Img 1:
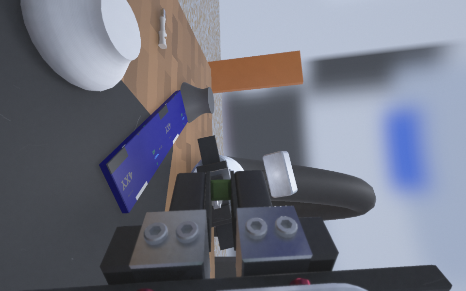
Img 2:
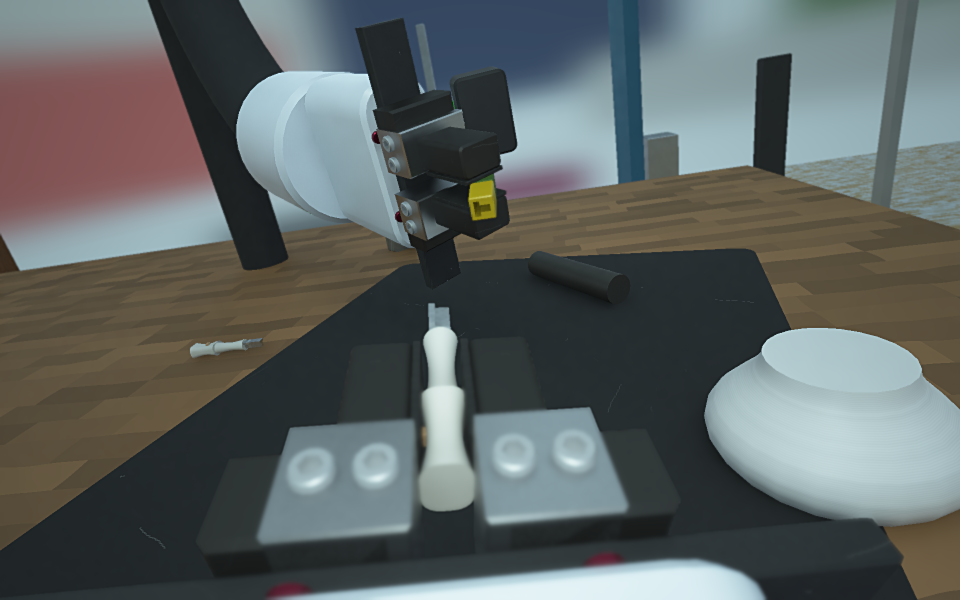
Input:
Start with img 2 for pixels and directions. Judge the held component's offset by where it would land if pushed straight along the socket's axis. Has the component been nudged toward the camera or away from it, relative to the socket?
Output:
Away from it
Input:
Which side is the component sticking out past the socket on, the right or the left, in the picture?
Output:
left
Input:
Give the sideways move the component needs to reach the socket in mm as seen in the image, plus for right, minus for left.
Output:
+8.5 mm
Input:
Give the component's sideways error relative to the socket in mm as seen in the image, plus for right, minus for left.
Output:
-8.5 mm
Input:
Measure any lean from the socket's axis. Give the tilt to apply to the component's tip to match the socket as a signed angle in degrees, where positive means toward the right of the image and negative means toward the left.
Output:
+7°
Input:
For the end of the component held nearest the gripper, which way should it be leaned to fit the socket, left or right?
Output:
left
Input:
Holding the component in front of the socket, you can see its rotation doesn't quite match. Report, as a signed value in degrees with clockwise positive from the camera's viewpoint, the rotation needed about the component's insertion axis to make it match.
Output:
-10 degrees
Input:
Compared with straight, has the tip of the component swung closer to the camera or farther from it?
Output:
farther
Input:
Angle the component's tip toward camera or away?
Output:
toward
